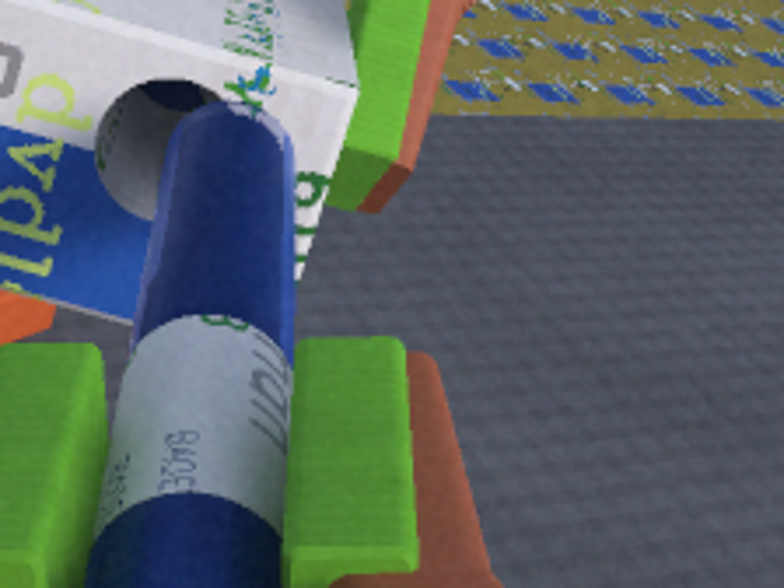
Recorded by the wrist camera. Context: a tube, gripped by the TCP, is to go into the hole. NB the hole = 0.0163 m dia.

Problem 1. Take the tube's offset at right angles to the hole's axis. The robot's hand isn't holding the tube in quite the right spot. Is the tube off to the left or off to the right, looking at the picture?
It's off to the right.
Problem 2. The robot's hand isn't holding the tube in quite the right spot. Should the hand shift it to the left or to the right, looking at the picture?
It should shift it to the left.
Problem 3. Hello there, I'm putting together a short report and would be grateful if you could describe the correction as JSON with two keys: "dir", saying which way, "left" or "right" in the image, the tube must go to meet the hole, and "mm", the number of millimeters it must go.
{"dir": "left", "mm": 6}
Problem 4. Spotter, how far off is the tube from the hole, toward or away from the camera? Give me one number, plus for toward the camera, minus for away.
+2 mm
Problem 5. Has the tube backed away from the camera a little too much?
No
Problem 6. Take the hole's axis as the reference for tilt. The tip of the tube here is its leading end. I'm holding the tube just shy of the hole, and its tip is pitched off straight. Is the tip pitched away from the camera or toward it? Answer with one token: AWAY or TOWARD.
TOWARD
